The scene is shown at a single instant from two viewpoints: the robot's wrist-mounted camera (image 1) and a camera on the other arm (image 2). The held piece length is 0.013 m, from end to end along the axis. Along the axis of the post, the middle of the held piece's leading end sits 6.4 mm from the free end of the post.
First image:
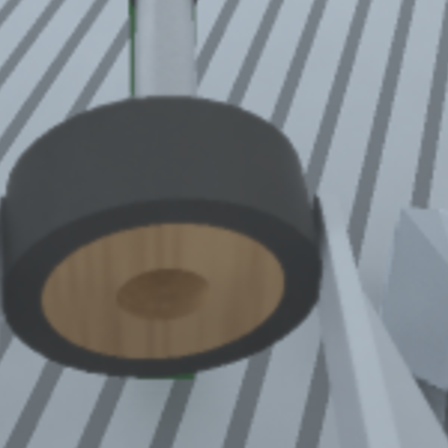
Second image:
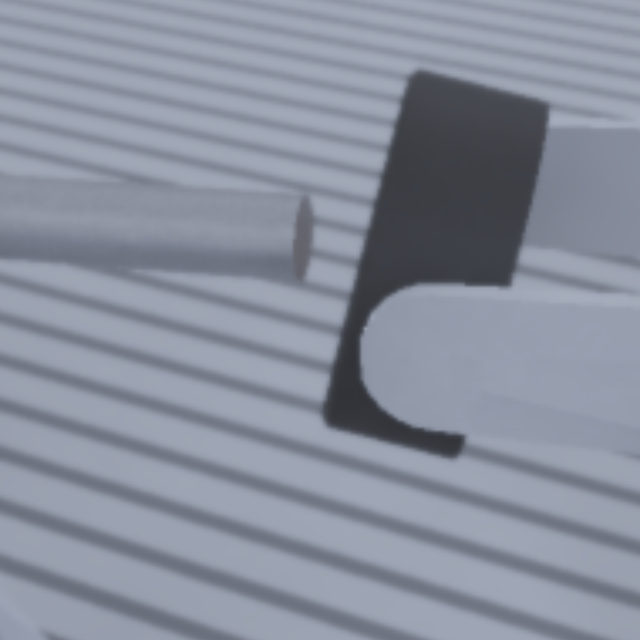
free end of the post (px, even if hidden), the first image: [166, 152]
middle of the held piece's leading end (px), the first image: [154, 187]
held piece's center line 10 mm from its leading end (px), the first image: [161, 266]
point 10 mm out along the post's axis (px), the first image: [167, 211]
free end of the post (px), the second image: [303, 238]
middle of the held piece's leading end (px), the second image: [365, 246]
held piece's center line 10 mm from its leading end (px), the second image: [466, 272]
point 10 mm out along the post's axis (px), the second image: [405, 245]
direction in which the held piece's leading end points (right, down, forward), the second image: [-0.97, -0.25, 0.01]
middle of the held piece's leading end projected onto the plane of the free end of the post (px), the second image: [300, 241]
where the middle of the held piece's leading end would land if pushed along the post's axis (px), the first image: [154, 150]
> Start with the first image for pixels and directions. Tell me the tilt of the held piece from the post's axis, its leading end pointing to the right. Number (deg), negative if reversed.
-4.1
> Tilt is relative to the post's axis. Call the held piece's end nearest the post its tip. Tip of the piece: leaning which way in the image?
Left
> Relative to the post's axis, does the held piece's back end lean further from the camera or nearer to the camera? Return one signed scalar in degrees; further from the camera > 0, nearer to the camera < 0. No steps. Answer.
+13.8
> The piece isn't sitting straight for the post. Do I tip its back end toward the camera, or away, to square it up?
Toward
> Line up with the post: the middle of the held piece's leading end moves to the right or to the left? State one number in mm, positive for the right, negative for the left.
+1.5
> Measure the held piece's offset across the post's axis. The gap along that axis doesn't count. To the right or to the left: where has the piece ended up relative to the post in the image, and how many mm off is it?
To the left, 1.5 mm
